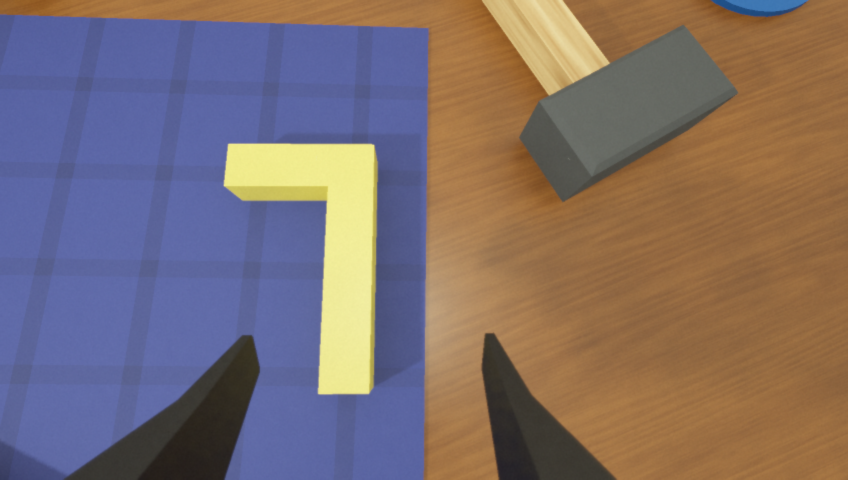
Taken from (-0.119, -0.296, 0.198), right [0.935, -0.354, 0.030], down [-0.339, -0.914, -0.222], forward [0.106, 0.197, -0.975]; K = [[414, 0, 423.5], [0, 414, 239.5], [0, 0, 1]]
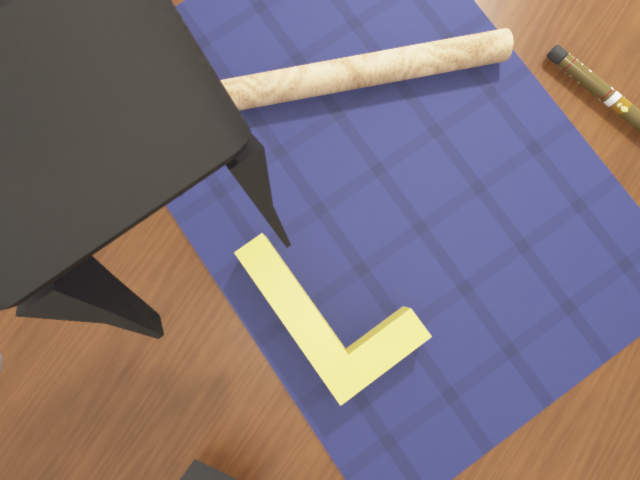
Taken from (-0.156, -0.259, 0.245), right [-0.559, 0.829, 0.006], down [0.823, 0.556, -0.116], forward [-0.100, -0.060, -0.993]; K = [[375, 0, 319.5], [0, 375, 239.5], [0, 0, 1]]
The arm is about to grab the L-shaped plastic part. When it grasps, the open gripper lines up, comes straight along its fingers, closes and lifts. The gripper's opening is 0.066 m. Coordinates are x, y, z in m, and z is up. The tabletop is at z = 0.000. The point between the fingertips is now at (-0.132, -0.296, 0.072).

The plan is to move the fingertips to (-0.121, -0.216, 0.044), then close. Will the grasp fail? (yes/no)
yes
